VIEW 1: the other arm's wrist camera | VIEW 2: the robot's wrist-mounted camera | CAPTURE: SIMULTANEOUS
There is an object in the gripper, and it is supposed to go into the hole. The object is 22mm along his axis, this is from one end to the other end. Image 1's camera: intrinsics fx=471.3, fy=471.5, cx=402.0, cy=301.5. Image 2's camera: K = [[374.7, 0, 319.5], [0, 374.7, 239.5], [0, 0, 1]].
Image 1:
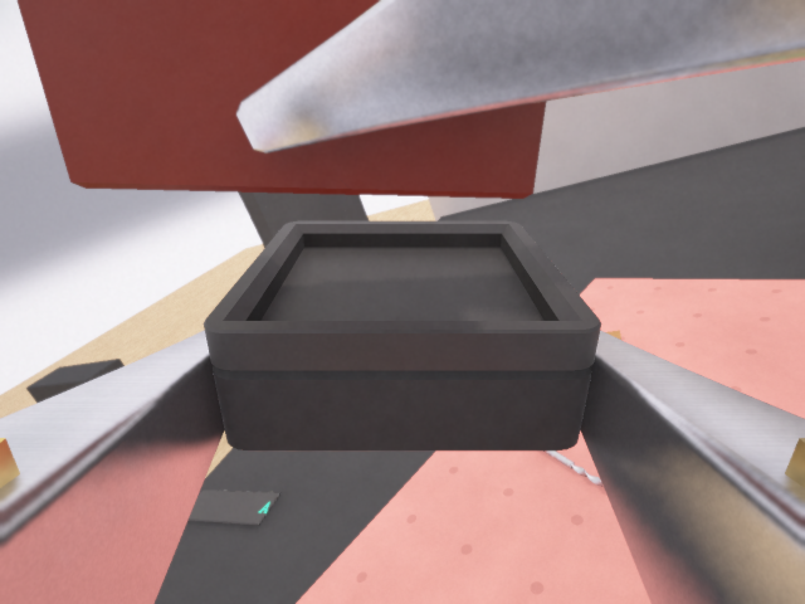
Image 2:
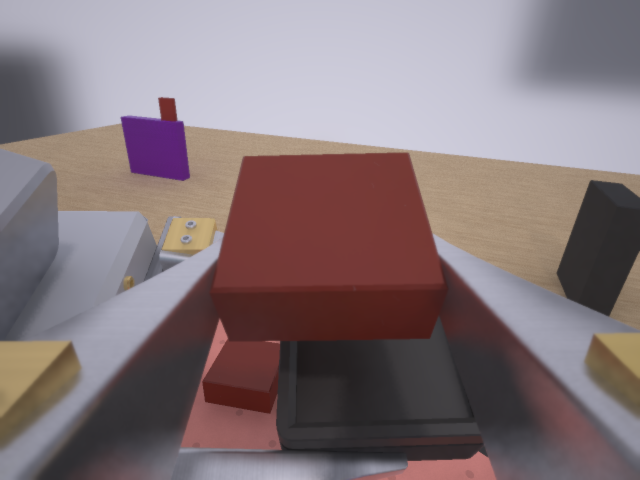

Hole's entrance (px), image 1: (402, 259)
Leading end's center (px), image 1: (336, 156)
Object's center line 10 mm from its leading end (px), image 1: (333, 84)
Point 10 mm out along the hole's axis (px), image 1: (402, 211)
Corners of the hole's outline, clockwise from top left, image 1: (302, 225), (502, 225), (565, 315), (239, 315)
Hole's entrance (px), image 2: (376, 334)
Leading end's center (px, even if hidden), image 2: (327, 265)
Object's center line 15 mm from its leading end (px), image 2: (327, 228)
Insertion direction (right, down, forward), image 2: [0.00, 0.70, 0.71]
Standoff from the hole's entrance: 22.4 mm
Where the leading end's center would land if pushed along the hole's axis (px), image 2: (326, 308)
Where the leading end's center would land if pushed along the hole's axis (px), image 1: (343, 289)

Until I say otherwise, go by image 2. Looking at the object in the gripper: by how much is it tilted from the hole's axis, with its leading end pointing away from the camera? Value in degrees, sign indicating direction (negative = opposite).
+1

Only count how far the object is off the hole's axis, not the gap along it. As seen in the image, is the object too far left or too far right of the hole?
Too far left

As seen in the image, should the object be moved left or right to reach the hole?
Right

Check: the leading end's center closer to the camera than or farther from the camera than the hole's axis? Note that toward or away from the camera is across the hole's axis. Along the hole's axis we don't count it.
Farther

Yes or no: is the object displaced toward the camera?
No

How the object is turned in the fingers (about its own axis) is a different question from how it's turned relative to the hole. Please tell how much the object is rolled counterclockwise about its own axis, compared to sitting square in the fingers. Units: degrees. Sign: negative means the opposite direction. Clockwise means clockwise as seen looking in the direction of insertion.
0

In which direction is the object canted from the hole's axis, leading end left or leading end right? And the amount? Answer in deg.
1° right

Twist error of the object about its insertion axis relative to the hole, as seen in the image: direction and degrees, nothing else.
clockwise 2°

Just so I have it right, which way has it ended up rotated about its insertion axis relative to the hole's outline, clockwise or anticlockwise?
Clockwise
